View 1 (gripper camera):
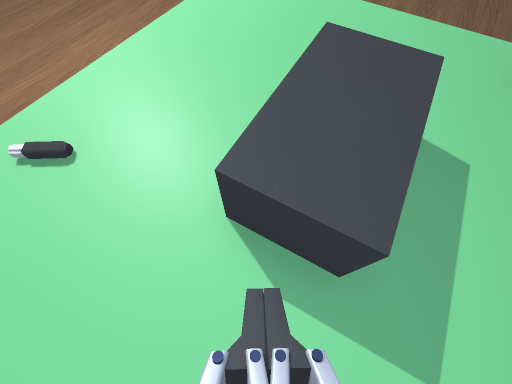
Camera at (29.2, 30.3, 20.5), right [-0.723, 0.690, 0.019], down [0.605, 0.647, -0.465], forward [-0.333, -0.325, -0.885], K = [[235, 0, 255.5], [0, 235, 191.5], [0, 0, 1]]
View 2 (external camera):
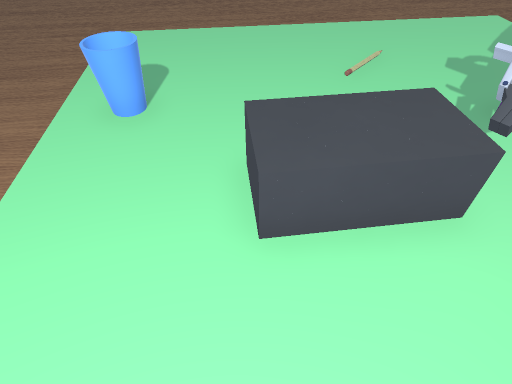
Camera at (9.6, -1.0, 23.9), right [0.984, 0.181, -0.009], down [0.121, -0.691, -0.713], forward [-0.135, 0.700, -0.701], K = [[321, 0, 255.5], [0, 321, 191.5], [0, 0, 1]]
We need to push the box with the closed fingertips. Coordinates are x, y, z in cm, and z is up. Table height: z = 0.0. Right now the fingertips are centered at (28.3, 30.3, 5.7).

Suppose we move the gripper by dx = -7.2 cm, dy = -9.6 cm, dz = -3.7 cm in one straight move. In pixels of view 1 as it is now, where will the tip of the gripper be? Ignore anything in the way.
(244, 165)

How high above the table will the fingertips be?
2.0 cm

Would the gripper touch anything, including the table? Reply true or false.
true
